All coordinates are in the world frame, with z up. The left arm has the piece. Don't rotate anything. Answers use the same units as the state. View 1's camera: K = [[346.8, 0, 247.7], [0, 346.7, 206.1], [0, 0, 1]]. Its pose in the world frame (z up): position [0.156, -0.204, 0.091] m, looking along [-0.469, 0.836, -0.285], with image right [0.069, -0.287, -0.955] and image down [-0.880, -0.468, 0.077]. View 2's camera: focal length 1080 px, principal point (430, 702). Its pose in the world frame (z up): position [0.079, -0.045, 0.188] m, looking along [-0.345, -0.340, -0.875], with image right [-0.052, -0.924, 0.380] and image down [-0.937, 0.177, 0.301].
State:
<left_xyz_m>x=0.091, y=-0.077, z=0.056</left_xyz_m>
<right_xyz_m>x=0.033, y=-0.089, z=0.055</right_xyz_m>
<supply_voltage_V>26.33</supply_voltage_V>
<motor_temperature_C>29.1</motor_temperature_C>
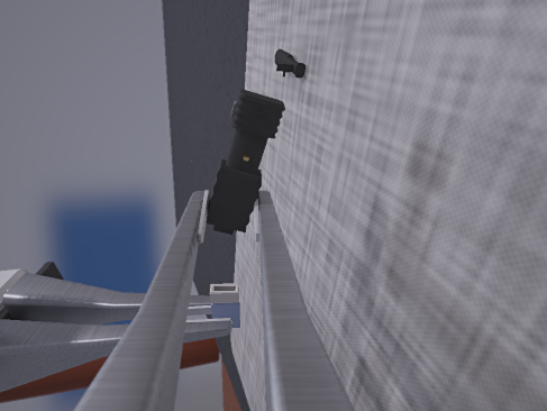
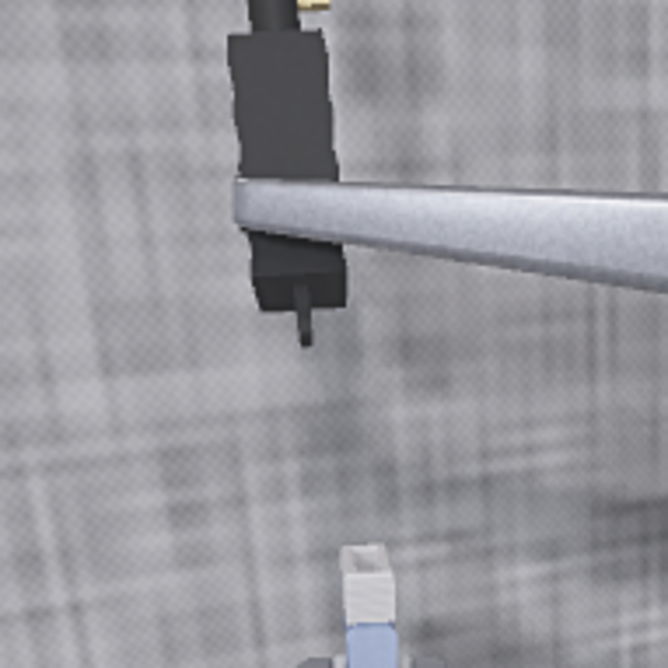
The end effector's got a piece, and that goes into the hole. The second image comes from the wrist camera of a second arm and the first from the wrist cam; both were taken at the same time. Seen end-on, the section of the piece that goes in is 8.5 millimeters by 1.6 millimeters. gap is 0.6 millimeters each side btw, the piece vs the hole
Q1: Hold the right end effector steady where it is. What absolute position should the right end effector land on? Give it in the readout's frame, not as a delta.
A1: x=0.033, y=-0.089, z=0.055
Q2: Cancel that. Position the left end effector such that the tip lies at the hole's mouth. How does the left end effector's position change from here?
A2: x=-0.027, y=-0.005, z=-0.001
